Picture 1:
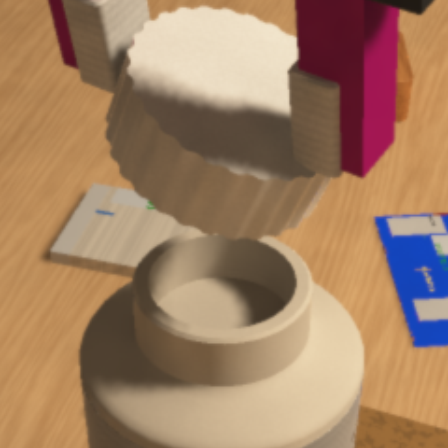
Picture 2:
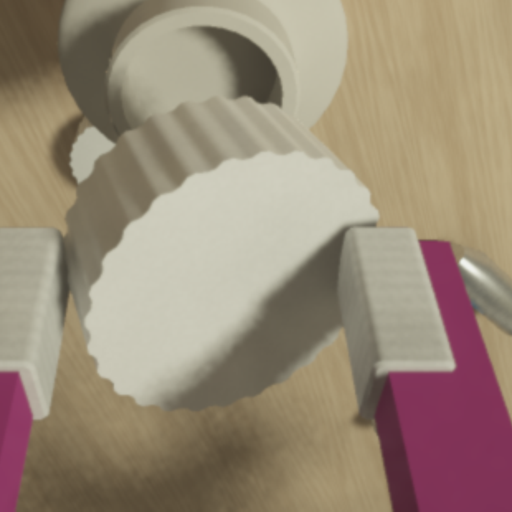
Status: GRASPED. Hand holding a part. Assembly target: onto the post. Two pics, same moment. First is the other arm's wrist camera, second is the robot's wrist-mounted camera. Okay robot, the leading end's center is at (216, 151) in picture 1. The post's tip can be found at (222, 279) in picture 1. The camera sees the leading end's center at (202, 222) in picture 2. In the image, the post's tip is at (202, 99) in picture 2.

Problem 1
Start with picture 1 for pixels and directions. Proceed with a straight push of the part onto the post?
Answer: Not yet. Tilt the part's back end 19 degrees left and 11 degrees away from the camera, pivoting on its leading end. Shift the part 1.5 mm right and 2.4 mm away from the camera. Then push it straight on.
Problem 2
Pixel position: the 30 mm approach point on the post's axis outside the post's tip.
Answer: (223, 169)
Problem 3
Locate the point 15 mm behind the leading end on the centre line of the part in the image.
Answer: (240, 97)
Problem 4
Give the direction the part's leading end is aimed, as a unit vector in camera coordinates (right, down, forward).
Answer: [-0.32, 0.53, 0.78]
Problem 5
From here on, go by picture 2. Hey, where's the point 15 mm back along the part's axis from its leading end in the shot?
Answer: (238, 281)
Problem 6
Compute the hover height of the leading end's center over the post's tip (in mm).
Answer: 35.9 mm
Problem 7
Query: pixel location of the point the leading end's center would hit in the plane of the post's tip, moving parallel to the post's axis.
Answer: (202, 110)
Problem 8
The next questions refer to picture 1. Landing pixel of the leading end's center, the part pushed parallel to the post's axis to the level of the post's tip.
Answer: (215, 286)
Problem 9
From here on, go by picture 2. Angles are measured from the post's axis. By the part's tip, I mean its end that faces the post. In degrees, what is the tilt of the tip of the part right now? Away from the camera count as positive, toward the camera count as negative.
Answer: +3°
